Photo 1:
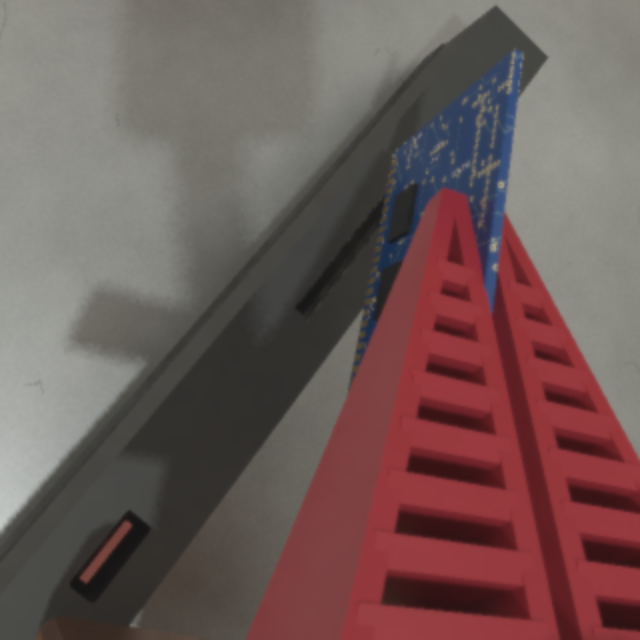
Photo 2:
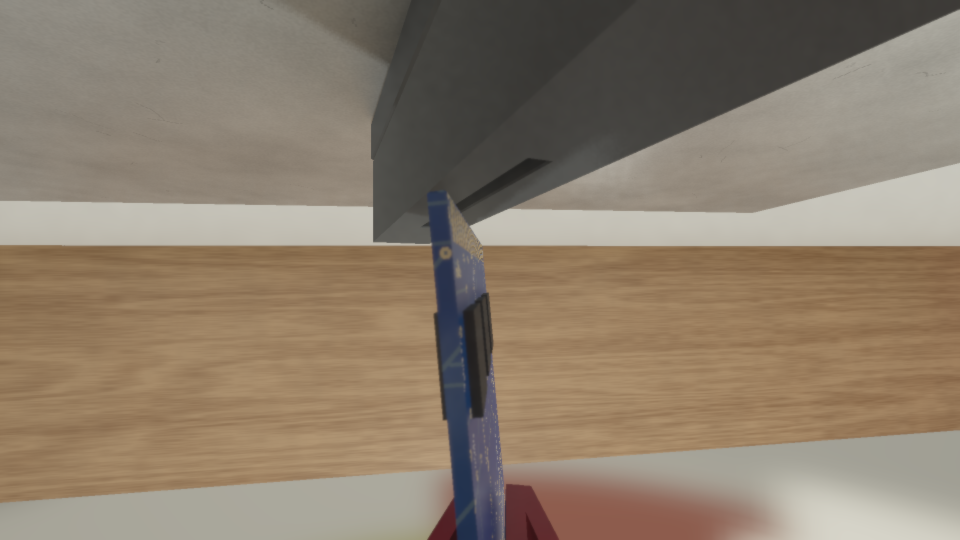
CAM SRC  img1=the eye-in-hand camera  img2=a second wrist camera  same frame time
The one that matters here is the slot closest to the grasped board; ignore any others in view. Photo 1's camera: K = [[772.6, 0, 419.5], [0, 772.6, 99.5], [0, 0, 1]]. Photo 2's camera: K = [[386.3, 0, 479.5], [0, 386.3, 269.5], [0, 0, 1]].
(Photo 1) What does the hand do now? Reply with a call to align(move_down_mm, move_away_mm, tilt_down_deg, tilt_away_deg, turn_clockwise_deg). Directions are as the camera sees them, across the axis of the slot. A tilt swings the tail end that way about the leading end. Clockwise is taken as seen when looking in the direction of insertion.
align(-12.6, 10.7, 4, 2, 26)
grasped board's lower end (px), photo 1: [372, 281]
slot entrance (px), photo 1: [383, 208]
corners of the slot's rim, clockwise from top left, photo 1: [448, 116], [457, 125], [307, 318], [295, 308]
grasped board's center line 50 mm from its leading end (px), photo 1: [492, 223]
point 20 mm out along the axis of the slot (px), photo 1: [426, 189]
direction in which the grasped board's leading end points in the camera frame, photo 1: [-0.37, 0.36, 0.86]
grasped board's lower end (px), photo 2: [467, 230]
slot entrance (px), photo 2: [464, 205]
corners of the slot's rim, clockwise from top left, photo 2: [420, 227], [528, 158], [549, 161], [432, 228]
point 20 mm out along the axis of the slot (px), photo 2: [465, 310]
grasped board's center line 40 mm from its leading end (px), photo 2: [492, 503]
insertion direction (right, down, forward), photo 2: [-0.01, -1.00, 0.06]
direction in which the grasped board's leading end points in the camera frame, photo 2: [-0.09, -1.00, 0.02]
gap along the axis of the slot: 7 mm
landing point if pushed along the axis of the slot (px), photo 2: [466, 180]
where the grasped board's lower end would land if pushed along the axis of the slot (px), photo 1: [358, 284]

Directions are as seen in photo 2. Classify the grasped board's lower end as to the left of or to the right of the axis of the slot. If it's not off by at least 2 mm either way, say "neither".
neither

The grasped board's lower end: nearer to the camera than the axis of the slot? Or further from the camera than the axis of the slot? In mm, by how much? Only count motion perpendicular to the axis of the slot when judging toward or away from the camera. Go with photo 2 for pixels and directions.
nearer, 16 mm

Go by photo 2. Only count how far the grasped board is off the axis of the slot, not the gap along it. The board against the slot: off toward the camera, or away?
toward the camera
